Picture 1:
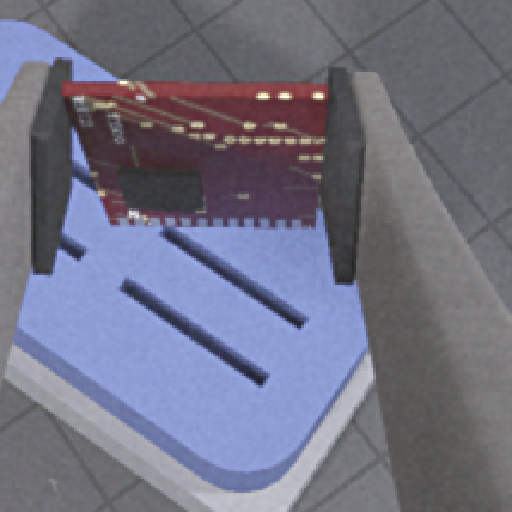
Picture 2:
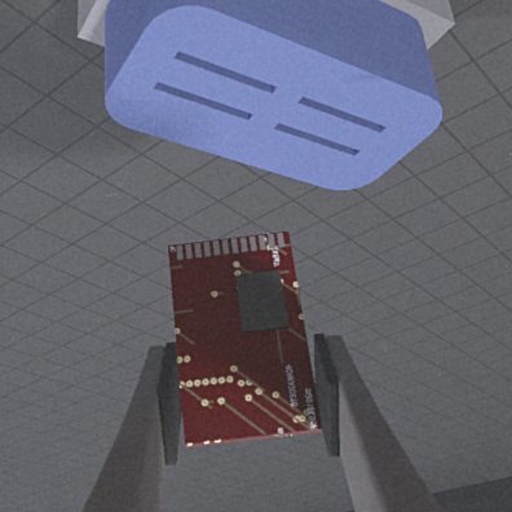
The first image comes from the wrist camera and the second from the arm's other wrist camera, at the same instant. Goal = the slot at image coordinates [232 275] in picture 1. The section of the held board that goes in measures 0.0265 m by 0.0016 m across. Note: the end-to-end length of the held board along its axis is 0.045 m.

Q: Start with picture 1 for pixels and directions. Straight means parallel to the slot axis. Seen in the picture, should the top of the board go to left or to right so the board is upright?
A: right
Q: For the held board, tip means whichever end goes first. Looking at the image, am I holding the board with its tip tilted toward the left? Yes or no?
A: No
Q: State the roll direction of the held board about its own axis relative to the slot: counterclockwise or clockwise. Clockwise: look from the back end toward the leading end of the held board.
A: counterclockwise
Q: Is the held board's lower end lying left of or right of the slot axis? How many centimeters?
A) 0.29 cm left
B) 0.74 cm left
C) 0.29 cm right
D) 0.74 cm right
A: A
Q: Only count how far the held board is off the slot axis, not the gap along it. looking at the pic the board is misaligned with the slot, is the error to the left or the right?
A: to the left
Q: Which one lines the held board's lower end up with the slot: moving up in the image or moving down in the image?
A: up
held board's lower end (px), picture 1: (212, 221)
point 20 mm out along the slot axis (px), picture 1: (233, 240)
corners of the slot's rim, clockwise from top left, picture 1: (166, 221), (308, 317), (300, 329), (158, 233)
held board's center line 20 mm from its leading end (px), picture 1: (205, 171)
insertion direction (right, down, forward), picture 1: [0.01, 0.36, 0.93]
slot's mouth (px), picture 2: (205, 102)
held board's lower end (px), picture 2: (228, 239)
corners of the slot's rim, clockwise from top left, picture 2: (157, 82), (253, 115), (248, 120), (153, 89)
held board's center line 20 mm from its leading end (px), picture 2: (238, 321)
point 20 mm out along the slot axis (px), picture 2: (209, 167)
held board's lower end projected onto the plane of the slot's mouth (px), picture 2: (215, 89)
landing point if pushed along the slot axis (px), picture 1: (214, 301)
